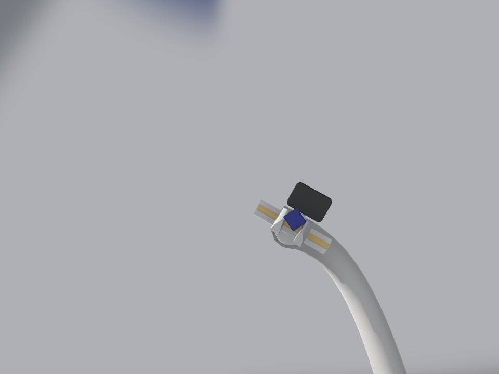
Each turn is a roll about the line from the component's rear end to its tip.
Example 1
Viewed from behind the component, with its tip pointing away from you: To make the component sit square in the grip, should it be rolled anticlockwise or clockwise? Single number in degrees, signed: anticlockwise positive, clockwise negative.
-27
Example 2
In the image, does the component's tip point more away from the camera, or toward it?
Toward
